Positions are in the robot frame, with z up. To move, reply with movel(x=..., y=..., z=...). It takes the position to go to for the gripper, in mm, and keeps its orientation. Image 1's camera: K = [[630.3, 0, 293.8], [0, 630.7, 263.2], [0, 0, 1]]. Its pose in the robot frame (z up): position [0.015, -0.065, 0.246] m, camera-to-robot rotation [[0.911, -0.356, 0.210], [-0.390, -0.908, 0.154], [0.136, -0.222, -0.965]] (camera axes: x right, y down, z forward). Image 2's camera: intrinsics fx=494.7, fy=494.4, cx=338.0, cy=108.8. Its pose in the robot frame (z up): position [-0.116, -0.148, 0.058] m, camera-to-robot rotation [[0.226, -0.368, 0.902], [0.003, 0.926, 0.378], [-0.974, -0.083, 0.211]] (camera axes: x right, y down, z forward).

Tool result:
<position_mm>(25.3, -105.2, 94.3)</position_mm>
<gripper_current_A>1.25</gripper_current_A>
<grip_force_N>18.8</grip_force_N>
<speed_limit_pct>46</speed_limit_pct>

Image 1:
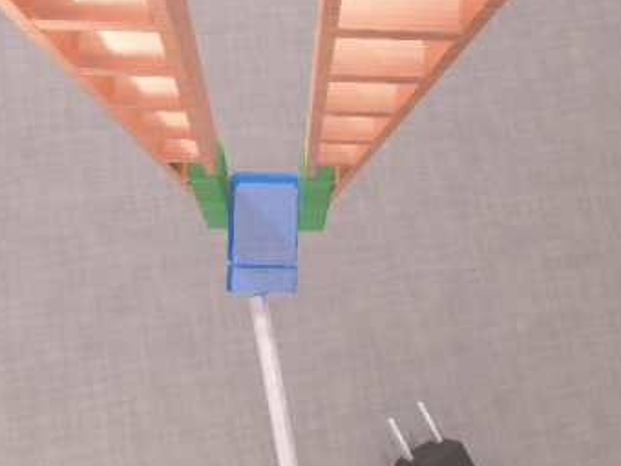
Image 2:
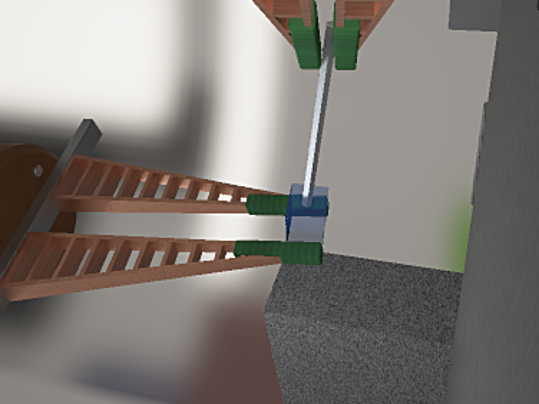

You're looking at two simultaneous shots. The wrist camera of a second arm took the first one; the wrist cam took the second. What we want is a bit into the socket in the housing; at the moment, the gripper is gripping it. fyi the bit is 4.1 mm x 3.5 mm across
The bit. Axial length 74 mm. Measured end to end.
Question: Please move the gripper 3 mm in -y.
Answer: movel(x=25.3, y=-108.2, z=94.3)
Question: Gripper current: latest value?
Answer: 1.25 A
